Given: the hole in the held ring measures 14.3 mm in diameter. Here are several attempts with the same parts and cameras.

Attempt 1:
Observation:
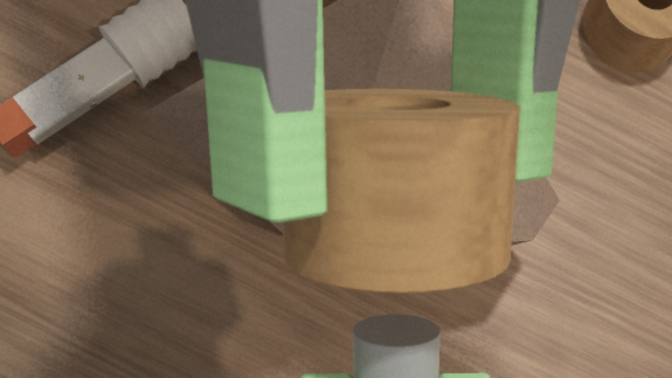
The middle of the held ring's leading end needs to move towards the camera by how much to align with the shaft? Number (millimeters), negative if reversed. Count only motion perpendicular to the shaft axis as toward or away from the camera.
0.0
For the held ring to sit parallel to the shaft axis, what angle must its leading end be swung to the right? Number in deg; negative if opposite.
0
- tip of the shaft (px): [396, 329]
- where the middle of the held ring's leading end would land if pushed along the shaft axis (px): [396, 329]

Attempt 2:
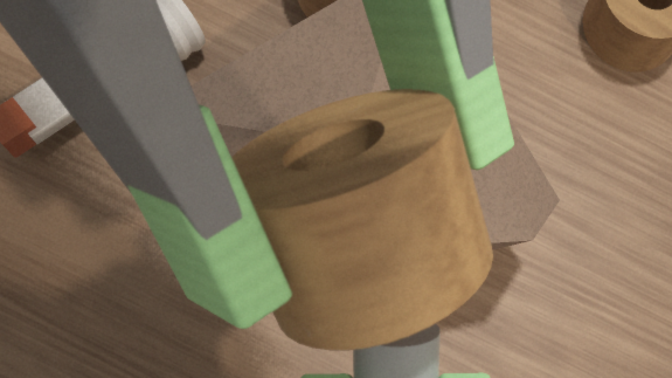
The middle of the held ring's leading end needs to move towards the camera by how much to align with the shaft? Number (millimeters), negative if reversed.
-1.7
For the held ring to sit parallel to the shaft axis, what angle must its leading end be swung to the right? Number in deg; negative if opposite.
-18
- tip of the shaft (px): [396, 329]
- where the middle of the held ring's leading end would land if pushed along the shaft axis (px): [383, 333]

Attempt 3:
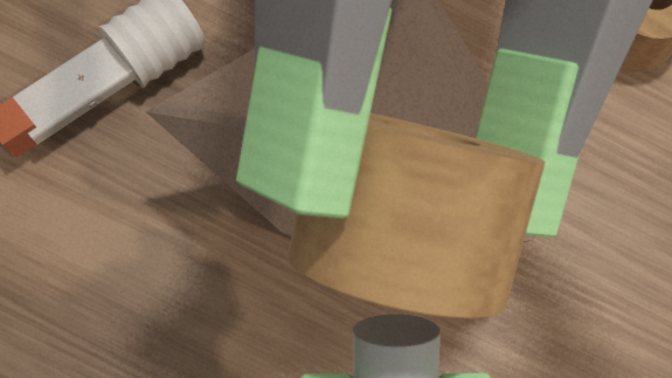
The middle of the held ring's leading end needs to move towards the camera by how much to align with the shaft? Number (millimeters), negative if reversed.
-0.1
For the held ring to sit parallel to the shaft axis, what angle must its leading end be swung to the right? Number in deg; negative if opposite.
12
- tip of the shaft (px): [396, 329]
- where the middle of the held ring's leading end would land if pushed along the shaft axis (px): [397, 329]

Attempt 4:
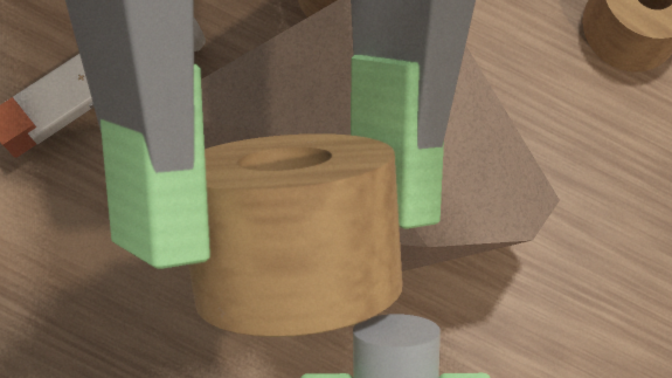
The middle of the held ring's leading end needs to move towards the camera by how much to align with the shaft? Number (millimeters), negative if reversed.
11.2
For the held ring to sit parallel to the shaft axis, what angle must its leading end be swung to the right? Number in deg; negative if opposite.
-4
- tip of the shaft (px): [396, 329]
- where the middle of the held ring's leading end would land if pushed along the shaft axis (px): [300, 304]

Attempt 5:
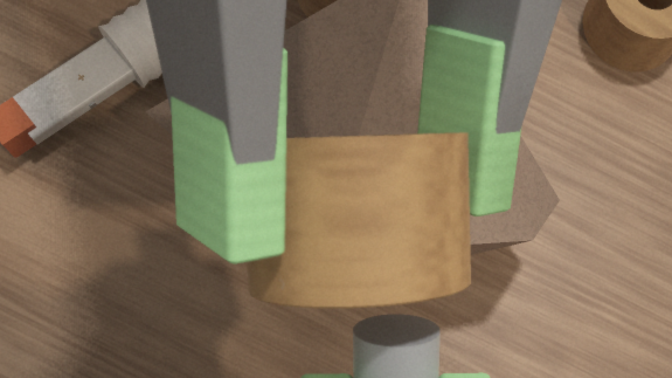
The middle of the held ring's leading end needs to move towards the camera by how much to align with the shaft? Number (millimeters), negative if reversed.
1.1
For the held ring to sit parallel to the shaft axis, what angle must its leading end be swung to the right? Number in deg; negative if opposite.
-3
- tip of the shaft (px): [396, 329]
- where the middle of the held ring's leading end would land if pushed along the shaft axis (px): [361, 326]

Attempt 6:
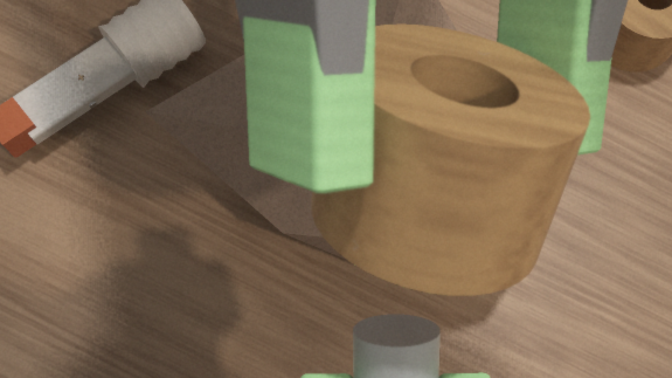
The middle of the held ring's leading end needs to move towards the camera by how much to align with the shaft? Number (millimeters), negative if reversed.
-2.0
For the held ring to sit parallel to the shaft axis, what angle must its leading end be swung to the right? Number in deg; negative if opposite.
12
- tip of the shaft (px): [396, 329]
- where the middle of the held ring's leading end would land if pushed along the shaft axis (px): [423, 335]

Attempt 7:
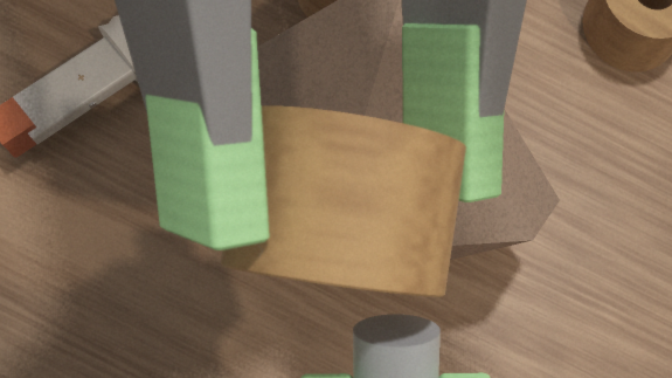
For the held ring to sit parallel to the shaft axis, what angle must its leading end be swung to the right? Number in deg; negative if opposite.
8
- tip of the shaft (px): [396, 329]
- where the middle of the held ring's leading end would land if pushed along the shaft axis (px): [335, 329]
